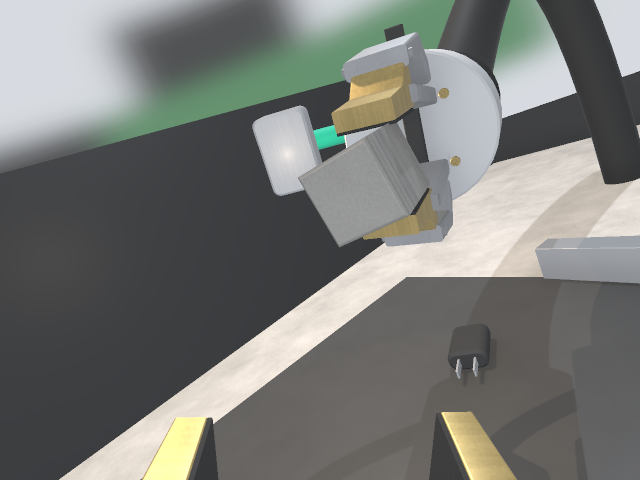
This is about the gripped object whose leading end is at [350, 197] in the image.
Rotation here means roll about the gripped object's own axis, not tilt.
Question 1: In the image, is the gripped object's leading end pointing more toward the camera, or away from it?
toward
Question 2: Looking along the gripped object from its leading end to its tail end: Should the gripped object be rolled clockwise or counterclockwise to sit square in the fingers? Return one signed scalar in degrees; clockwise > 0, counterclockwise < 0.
17.3
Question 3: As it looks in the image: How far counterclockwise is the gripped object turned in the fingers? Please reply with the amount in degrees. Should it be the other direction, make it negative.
17.3
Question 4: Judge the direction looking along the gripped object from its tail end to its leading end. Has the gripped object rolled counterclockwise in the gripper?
no
